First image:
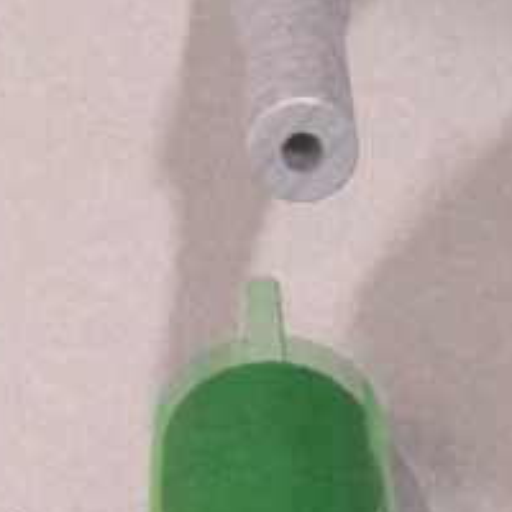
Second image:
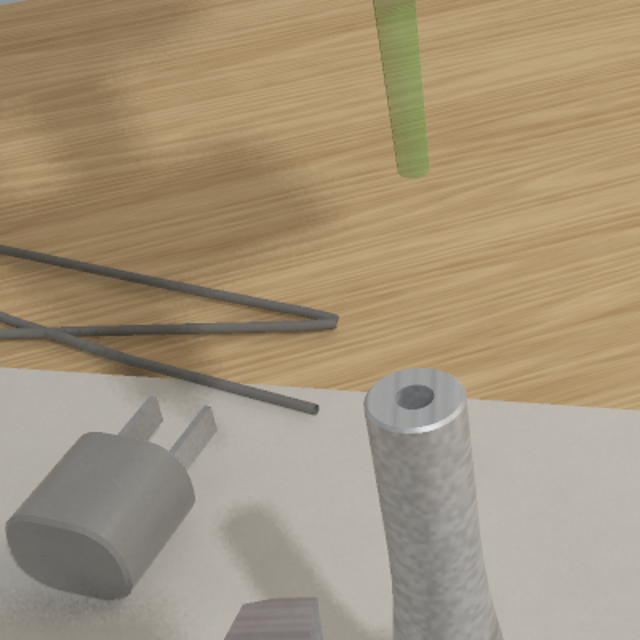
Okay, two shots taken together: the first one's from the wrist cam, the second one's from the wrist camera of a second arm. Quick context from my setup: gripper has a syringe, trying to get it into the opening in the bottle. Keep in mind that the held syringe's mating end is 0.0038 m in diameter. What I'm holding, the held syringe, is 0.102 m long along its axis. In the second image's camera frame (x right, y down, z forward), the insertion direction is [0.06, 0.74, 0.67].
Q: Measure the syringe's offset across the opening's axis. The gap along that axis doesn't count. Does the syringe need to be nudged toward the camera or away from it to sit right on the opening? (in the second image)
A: Toward it
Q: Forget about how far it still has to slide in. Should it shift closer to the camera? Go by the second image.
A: Yes
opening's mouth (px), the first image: [302, 152]
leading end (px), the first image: [262, 290]
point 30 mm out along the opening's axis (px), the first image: [315, 304]
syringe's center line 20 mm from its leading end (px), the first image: [267, 411]
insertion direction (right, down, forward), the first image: [-0.04, -0.62, 0.78]
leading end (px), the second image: [413, 170]
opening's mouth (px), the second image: [414, 397]
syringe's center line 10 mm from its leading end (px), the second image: [402, 71]
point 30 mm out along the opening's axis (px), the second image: [379, 138]
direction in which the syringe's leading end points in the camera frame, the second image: [0.05, 0.74, 0.67]
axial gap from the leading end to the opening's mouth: 24.4 mm
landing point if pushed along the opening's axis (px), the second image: [437, 372]
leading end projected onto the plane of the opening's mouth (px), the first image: [257, 168]
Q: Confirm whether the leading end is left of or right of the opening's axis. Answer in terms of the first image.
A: left
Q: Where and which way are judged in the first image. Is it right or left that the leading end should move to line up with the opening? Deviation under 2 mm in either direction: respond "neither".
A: right
